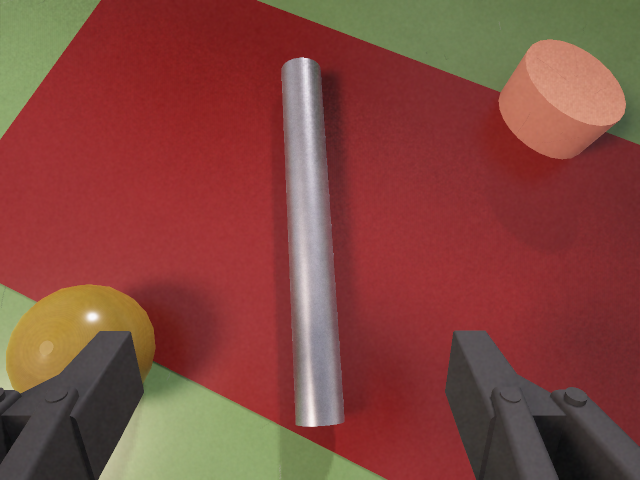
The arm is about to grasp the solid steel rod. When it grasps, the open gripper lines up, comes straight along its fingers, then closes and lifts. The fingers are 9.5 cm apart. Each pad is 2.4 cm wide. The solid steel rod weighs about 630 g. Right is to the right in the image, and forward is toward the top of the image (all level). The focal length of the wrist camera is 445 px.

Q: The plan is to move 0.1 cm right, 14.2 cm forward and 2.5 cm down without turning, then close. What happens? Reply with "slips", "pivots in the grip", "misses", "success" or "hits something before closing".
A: misses

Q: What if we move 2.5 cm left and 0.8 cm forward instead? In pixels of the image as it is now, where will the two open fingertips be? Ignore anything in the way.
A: (59, 337) and (364, 337)

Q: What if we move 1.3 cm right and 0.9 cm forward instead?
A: (182, 332) and (488, 331)

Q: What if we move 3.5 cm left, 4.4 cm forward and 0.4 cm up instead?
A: (41, 222) and (333, 221)

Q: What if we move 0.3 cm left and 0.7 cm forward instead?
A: (131, 339) and (437, 338)

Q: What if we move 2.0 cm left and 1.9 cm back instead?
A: (63, 429) and (385, 429)

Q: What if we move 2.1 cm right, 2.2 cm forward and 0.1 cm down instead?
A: (213, 293) and (509, 292)

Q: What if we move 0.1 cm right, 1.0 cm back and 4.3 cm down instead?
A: (182, 390) and (424, 389)
